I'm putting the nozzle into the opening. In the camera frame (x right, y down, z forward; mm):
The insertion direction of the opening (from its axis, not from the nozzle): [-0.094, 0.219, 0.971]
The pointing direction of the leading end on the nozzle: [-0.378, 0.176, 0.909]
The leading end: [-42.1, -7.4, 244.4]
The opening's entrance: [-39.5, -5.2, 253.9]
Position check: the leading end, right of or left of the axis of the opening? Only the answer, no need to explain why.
Left
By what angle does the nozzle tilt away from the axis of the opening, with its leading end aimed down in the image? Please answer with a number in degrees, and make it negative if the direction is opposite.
-2
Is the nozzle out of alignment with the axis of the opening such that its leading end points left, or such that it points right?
Left
